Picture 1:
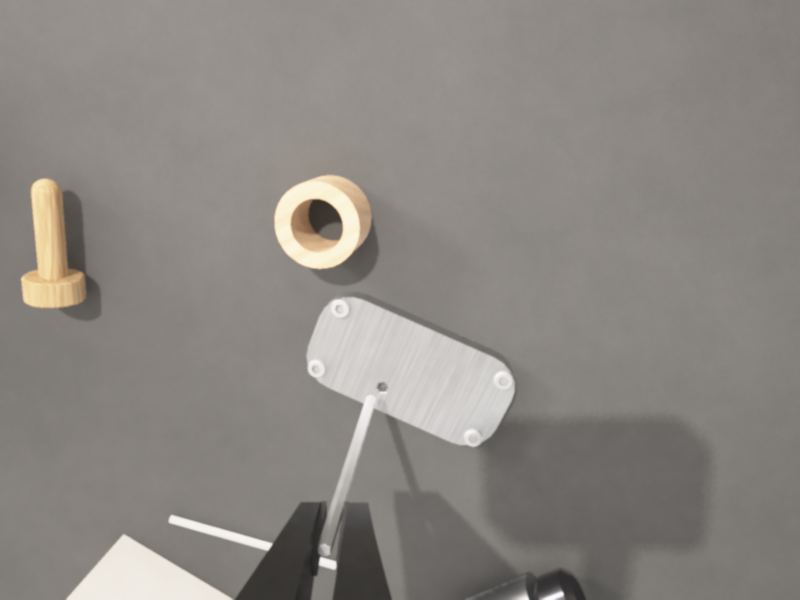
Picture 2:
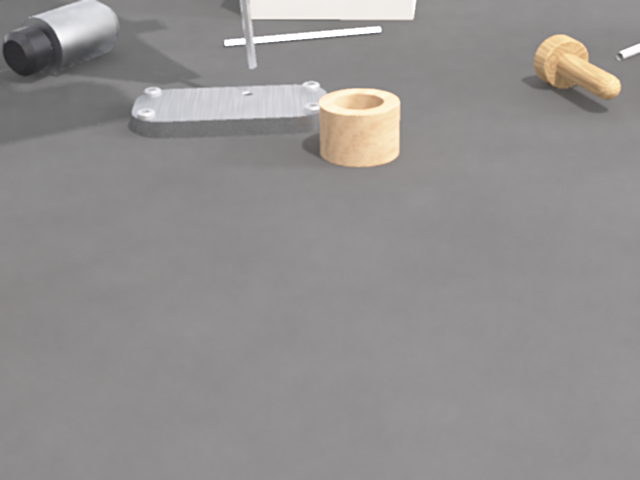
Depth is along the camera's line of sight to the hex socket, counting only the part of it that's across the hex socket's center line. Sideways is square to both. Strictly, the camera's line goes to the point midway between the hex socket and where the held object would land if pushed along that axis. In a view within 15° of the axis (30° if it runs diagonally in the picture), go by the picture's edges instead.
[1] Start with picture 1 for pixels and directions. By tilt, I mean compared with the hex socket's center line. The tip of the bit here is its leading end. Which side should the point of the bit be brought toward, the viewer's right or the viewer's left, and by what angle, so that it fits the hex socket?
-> The viewer's right, 3°

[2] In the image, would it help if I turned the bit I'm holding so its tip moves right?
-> Yes

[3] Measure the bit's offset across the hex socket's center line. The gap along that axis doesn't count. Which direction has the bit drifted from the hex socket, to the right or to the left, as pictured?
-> It has drifted to the left.

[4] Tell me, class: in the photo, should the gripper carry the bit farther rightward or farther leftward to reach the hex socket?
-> It should carry it farther rightward.

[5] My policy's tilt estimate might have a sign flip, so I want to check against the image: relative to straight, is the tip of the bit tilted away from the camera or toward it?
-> The tip is tilted away from the camera.

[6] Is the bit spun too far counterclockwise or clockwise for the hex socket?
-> Counterclockwise

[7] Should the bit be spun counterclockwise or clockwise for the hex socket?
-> Clockwise

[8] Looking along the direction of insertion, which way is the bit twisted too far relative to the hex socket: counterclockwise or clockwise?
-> counterclockwise
